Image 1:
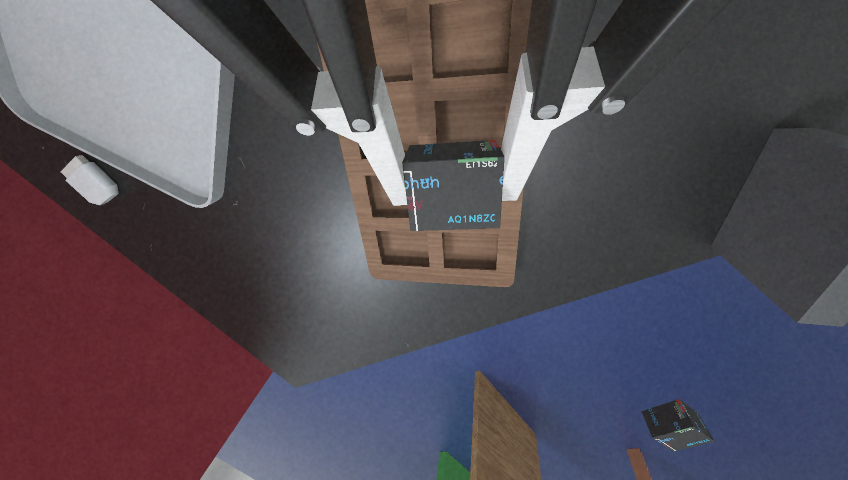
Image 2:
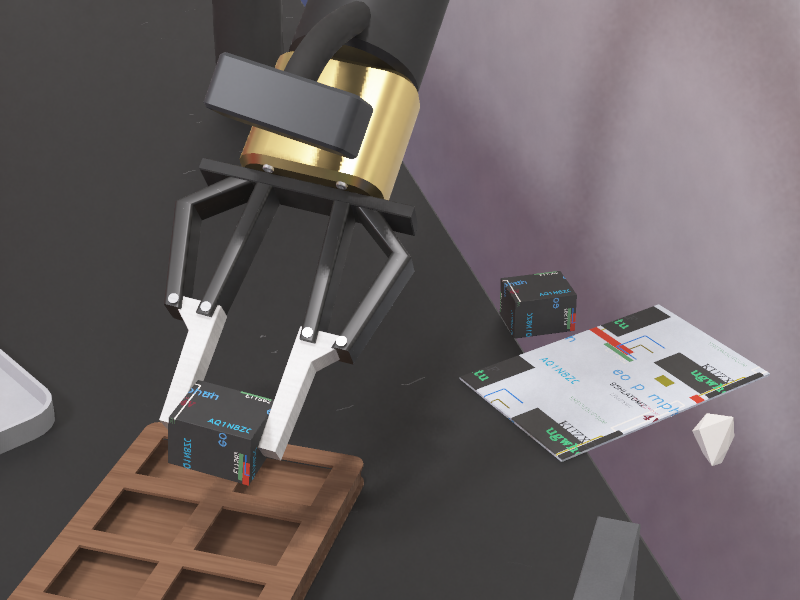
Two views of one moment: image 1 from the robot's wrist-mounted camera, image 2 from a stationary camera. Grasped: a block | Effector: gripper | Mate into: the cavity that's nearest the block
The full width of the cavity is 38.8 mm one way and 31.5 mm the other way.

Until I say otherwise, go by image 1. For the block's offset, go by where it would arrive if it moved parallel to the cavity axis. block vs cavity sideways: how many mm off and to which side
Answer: 3.8 mm, left
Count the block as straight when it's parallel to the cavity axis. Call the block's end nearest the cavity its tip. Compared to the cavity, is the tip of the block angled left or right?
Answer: Left.
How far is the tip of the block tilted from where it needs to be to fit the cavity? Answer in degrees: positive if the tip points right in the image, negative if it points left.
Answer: -7°
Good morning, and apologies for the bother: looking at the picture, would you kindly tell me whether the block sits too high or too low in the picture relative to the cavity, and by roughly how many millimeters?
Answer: Too low, by 9.3 mm
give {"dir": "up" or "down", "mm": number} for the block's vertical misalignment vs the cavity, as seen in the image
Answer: {"dir": "down", "mm": 9.3}
